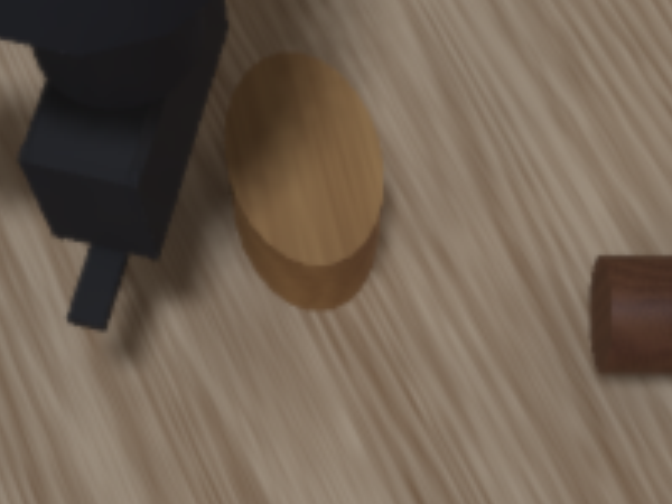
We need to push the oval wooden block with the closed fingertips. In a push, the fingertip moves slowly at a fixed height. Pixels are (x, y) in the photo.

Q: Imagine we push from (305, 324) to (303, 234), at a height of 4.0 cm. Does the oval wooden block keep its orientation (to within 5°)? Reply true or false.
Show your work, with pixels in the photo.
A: In the photo, it goes mostly up.
The center of mass is at (304, 183). Projected to the push's height, it's at (303, 161).
The push's line passes through the center of mass.
Pushing up, through the center of mass, slides it with almost no turn.
Answer: true
